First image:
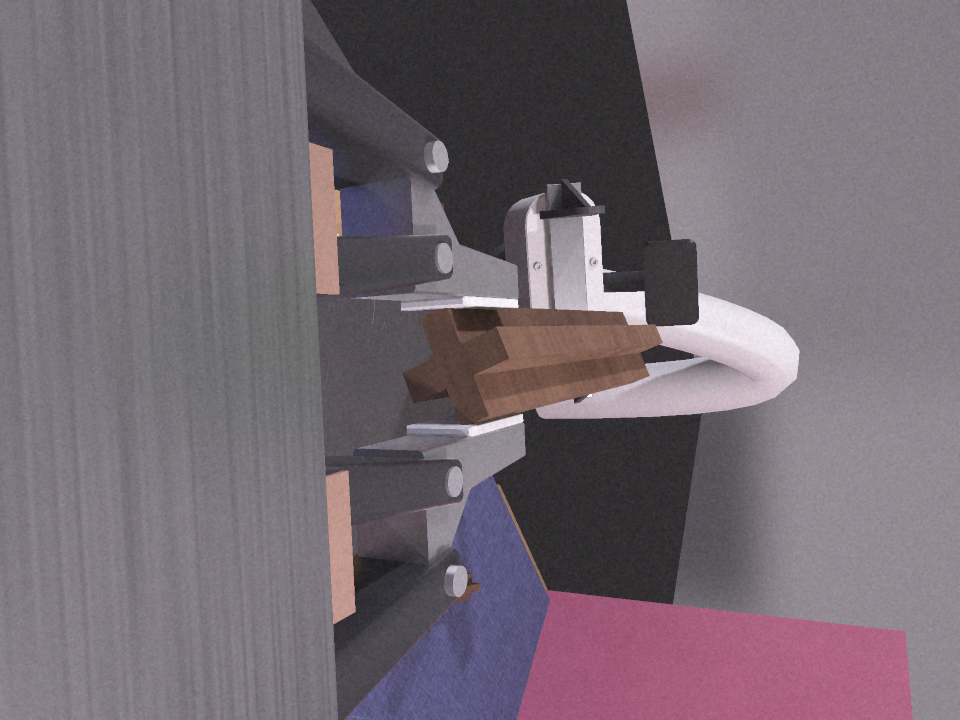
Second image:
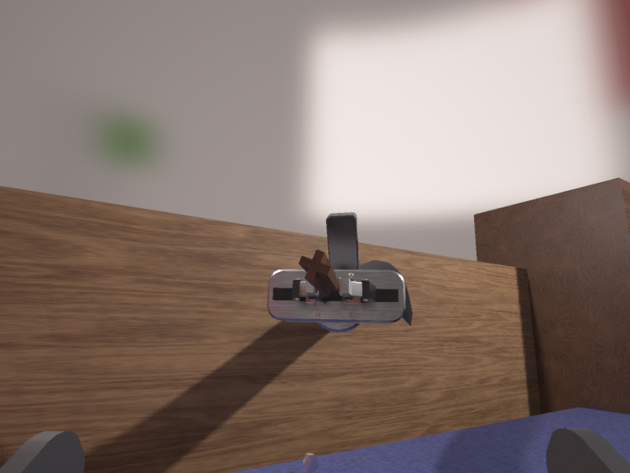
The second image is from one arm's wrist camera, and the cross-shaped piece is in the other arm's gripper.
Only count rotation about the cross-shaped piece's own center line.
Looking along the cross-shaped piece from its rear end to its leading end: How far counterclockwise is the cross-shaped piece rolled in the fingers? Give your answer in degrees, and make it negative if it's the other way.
21
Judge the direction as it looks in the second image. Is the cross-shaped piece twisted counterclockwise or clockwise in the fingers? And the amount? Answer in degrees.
Clockwise, 21 degrees
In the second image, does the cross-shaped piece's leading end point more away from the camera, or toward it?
Toward
